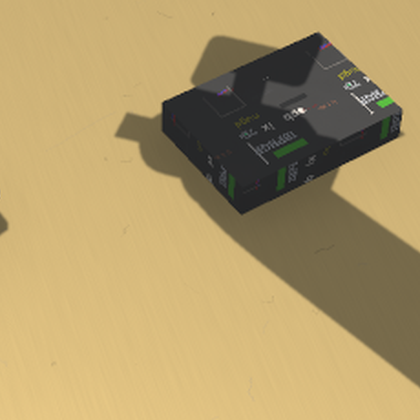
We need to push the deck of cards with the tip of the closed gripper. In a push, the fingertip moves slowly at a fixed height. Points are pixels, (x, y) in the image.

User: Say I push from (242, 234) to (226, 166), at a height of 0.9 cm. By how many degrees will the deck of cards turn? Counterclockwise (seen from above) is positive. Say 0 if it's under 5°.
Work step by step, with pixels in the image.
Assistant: In the image, it goes mostly up.
The center of mass is at (281, 120).
The push's line passes left of the center of mass.
Pushing up, left of the center of mass, turns it clockwise.
Answer: -12
